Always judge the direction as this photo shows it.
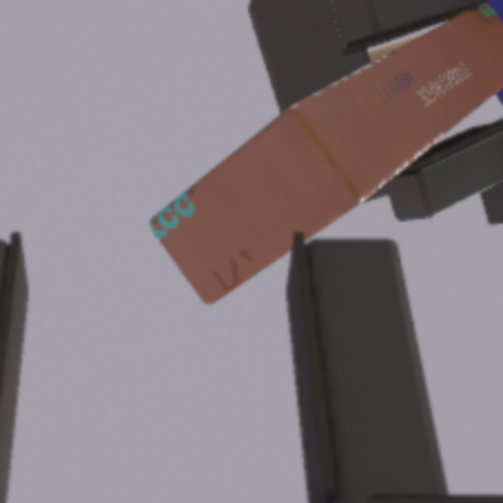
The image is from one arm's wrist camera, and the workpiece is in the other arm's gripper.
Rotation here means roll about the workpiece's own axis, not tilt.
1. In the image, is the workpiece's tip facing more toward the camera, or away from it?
Toward
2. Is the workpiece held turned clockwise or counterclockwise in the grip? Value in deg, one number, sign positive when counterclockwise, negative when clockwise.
20
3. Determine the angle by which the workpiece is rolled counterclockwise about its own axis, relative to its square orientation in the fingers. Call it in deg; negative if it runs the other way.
20
